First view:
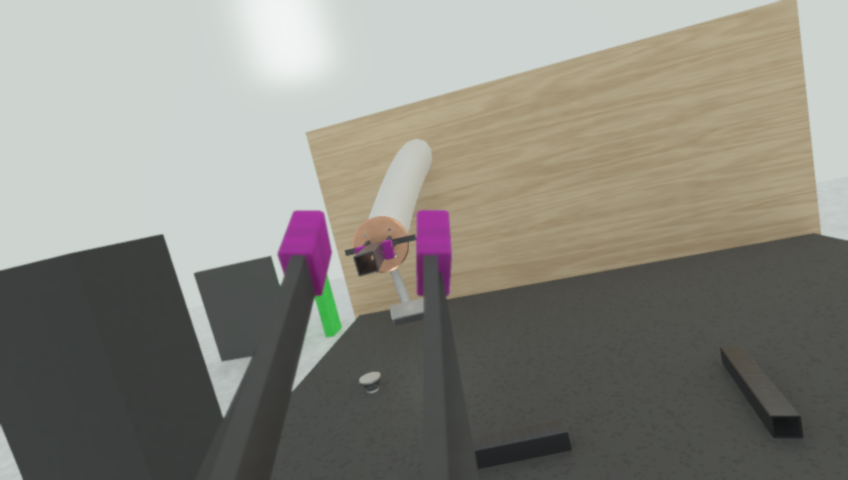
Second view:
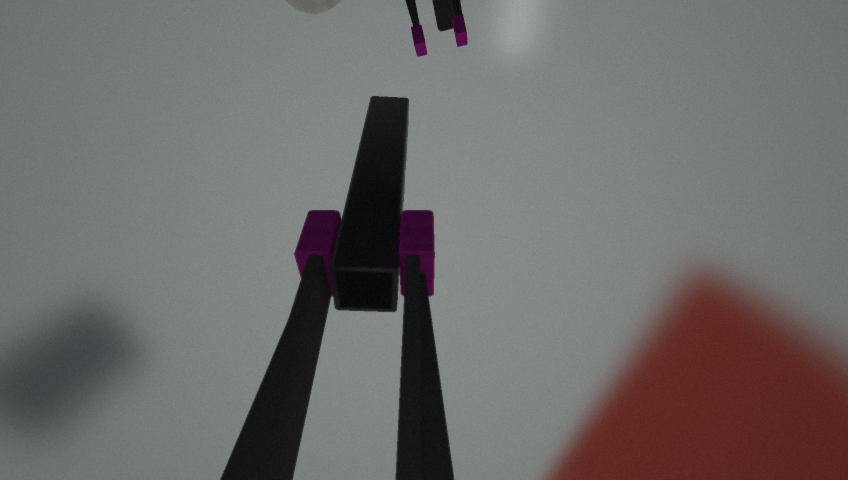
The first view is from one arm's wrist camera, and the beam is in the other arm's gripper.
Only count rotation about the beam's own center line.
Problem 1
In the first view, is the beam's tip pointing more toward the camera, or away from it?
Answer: Toward
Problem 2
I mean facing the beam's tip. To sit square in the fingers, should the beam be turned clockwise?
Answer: Yes
